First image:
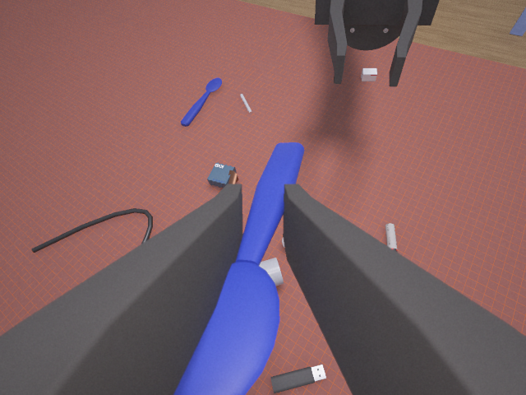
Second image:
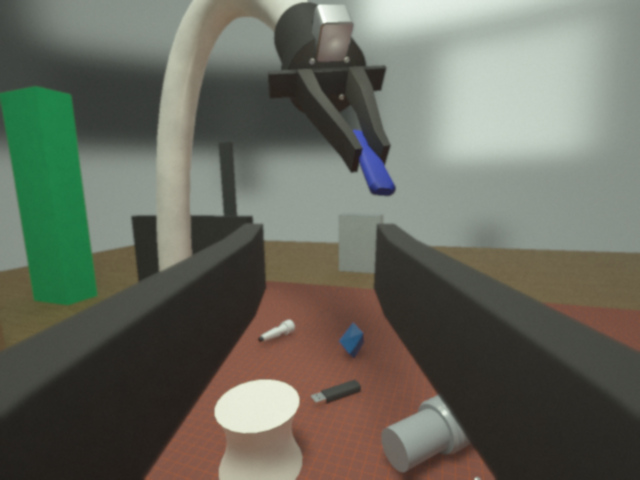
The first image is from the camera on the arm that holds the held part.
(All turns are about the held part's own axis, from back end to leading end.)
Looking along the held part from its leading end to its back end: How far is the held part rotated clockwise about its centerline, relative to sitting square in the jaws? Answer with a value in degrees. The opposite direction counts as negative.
6.6
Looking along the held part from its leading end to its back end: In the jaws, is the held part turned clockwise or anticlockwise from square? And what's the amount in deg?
clockwise, 6.6°
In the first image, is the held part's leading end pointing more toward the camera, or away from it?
away
